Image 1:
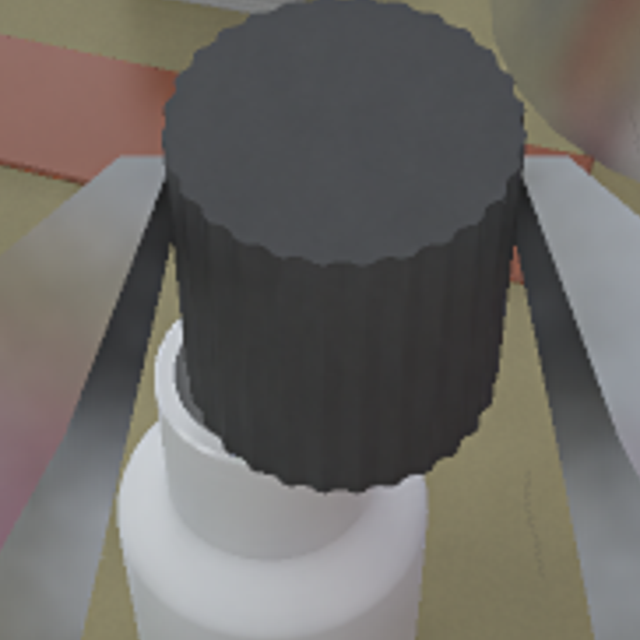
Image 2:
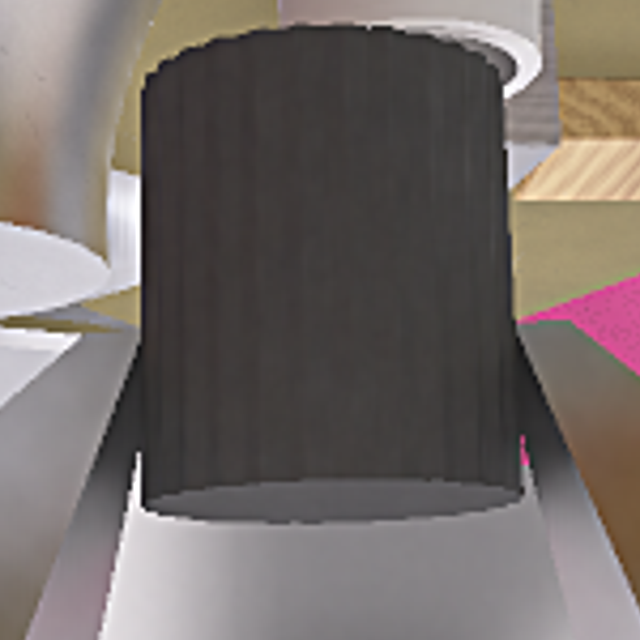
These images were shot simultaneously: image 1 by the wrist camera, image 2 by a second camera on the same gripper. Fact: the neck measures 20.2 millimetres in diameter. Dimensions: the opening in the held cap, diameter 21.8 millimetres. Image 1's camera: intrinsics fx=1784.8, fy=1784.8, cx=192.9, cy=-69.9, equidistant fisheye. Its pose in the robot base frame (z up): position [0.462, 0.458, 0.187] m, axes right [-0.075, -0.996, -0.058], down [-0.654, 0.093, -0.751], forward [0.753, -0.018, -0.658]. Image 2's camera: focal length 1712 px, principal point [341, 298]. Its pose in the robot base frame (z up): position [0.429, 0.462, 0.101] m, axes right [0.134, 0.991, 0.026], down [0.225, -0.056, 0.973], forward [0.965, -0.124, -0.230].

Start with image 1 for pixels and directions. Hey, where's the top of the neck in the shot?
[266, 369]
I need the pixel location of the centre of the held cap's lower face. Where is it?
[342, 360]
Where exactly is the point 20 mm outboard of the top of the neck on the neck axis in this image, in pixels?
[259, 229]
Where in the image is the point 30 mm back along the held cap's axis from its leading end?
[344, 135]
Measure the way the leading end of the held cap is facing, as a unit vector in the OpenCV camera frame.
[0.06, 0.75, 0.66]
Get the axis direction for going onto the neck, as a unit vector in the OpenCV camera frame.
[0.06, 0.75, 0.66]
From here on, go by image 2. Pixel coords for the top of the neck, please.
[410, 74]
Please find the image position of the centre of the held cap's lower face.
[322, 92]
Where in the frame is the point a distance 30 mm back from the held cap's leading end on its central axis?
[332, 481]
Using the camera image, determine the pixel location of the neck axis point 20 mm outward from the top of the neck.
[420, 327]
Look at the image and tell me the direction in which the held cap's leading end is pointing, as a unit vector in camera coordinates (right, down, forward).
[-0.03, -0.97, 0.23]
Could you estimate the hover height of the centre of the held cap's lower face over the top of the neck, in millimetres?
1 mm
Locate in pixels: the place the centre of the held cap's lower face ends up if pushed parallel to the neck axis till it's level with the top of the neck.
[322, 77]
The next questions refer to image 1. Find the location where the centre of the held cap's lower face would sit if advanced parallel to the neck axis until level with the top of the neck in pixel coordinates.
[342, 368]
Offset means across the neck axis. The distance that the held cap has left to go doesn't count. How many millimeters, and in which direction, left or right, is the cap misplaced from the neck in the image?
7 mm, right
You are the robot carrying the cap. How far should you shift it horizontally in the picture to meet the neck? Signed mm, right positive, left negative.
-7 mm
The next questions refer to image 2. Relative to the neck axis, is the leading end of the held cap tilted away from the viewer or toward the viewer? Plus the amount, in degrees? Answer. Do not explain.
0°
